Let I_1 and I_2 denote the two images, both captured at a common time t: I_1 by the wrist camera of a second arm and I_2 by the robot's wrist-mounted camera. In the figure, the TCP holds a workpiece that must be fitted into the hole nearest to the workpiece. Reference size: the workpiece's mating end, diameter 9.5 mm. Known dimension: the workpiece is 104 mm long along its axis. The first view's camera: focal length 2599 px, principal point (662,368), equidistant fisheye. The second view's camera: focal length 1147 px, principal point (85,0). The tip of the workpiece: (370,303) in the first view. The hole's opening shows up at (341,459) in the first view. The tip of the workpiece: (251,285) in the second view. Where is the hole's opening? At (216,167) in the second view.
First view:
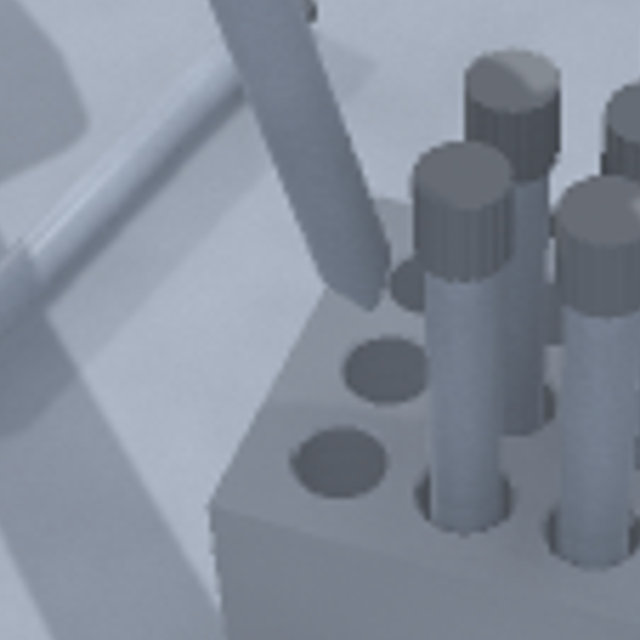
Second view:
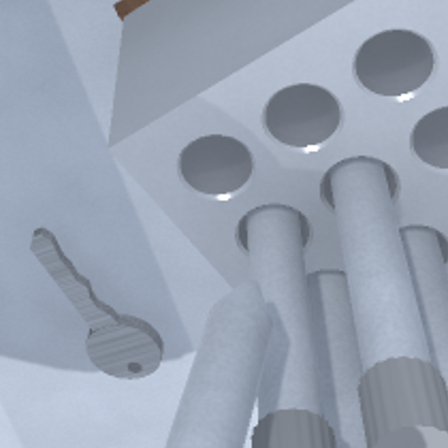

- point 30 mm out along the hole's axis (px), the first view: (330,304)
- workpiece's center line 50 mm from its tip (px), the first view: (267,36)
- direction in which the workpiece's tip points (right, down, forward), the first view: [0.14, 0.58, 0.80]
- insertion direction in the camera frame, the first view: [-0.05, 0.68, 0.74]
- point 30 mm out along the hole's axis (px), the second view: (219,283)
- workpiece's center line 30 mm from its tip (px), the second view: (209,432)
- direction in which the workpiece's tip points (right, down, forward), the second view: [0.31, -0.42, 0.85]
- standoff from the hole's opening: 29 mm
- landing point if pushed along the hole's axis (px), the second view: (244,175)
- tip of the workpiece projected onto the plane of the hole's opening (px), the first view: (378,450)
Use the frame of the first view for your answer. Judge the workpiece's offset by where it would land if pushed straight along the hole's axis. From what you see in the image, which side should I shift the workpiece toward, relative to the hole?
The left
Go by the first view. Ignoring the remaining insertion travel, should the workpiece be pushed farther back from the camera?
No.
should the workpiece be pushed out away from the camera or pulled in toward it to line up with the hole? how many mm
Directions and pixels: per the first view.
pulled in toward the camera, 1 mm
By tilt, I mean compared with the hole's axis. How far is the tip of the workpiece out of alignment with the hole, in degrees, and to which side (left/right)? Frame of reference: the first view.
12 degrees, right
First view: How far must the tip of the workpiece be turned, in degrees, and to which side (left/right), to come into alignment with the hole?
12 degrees, left
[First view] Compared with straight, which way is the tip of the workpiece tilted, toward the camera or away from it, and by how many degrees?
Away from the camera, 6°
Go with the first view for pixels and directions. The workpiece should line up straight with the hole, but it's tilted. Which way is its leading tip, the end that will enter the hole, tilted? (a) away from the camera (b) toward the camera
a
